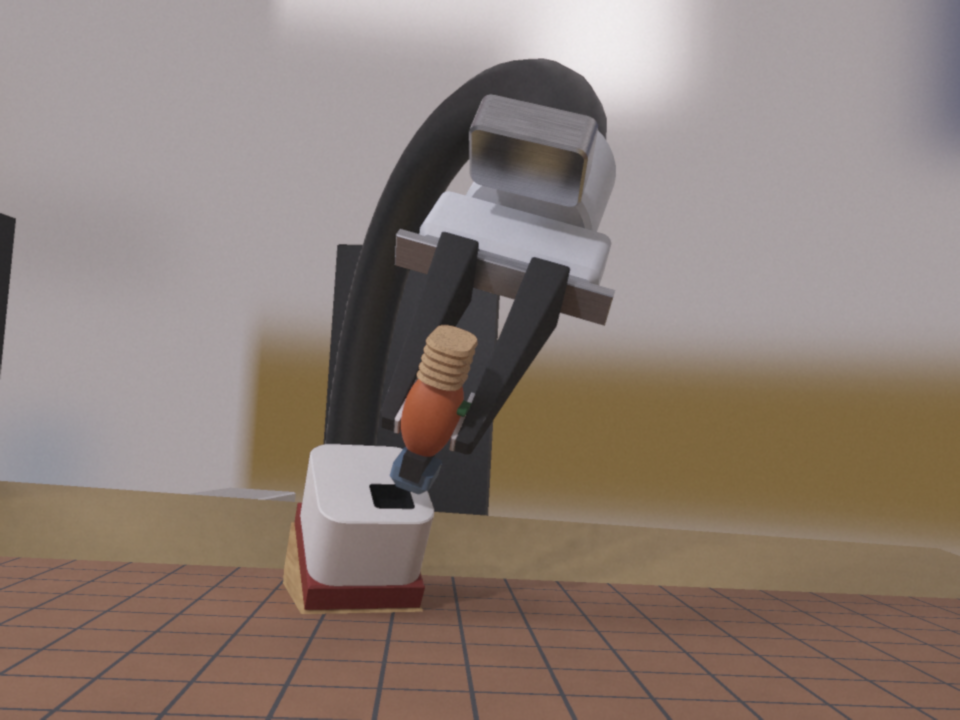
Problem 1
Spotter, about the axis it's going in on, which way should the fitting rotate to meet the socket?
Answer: Counterclockwise

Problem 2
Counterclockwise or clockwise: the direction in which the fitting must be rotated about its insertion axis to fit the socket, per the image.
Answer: counterclockwise

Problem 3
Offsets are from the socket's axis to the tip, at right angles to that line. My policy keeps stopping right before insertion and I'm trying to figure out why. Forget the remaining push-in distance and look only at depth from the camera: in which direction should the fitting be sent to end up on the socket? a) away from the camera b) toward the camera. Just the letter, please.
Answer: a

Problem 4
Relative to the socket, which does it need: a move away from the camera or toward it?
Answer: away

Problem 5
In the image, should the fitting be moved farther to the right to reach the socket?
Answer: No

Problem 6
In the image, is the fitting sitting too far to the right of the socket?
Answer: Yes

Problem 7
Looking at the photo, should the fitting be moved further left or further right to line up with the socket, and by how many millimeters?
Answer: Further left, 7.2 mm

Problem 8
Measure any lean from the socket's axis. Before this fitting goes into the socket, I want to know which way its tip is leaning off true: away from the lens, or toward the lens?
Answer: Toward the lens

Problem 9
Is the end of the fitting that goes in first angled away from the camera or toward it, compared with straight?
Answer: toward

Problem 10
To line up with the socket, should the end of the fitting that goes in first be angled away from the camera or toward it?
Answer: away

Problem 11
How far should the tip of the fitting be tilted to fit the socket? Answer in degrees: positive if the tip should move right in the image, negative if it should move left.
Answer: +3°

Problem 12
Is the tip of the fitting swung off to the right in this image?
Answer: No.

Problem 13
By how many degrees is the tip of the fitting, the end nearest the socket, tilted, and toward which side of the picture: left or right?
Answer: 3° to the left
